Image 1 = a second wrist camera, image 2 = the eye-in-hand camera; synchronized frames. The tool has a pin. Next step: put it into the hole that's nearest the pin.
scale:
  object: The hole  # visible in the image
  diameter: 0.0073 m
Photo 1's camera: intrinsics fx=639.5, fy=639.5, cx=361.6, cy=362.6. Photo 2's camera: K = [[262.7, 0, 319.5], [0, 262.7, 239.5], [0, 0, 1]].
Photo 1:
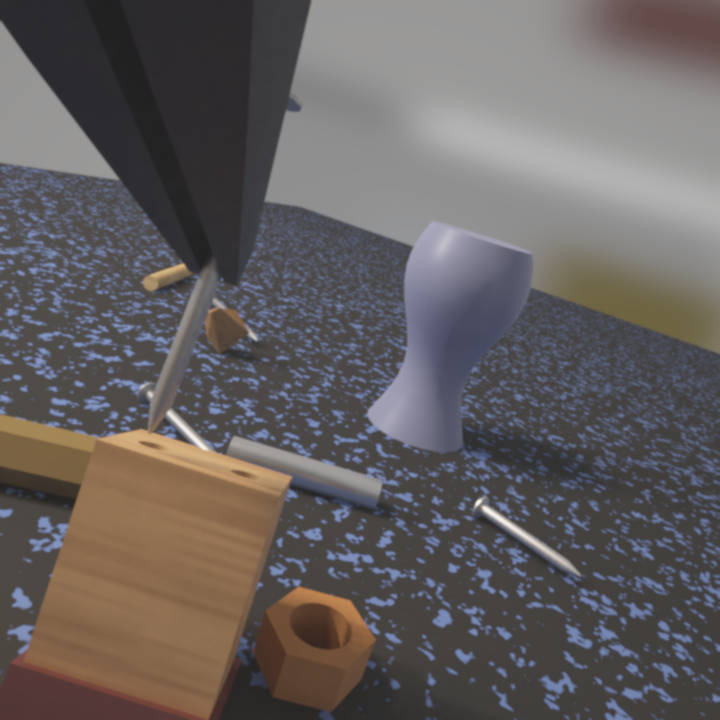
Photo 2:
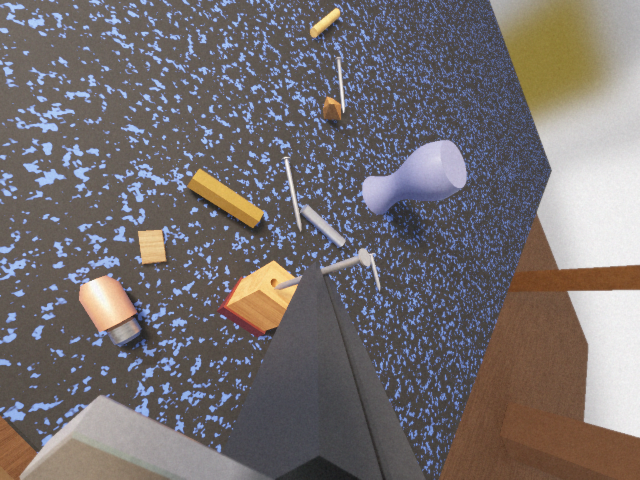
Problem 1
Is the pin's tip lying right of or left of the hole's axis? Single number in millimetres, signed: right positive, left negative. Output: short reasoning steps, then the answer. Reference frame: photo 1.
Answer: Tip at x=149, y=433, hole at x=154, y=445
Gap along the axis ≈ 3.5 mm
Pushed straight in, it lands at x=144, y=448
Its miss has a component of 8.2 px left
Scale that way ≈ 4.6 px/mm
Offset = 8.2 / 4.6 = 1.8 mm
Final answer: -1.8
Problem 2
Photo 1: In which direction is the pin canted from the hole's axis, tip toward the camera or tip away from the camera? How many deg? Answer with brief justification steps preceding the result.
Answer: If it were straight, the pin would be seen about 81° from end-on
It's seen about 78° from end-on
Its tail end leans 81 - 78 = 3° toward the camera, so its tip points away from the camera
Final answer: away, 3°
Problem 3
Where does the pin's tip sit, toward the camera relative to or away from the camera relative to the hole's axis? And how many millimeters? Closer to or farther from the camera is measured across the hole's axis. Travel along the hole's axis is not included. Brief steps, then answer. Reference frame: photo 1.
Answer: Photo 1: tip at x=149, y=433, hole at x=154, y=445
Photo 2: tip at x=274, y=288, hole at x=274, y=283
Let g be the gap along the axis, d the offset away from photo 1's camera, and s the offset to the right in photo 1
s ≈ -1.8 mm
In photo 1 it looks 2.3 mm out along the axis: 0.98 g + 0.18 d = 2.3
In photo 2 it looks 3.6 mm across the axis (down is positive): -0.74 d + 0.67 s = 3.6
Solving: g = 3.5 mm, d = -6.5 mm
Final answer: toward, 6.5 mm
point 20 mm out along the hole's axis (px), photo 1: x=180, y=363
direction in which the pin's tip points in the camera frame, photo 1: [-0.36, 0.93, 0.00]
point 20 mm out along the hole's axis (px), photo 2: x=291, y=274
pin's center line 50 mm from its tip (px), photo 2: x=324, y=271
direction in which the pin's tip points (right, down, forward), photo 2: [-0.73, 0.33, 0.60]
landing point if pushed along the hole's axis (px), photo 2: x=271, y=290
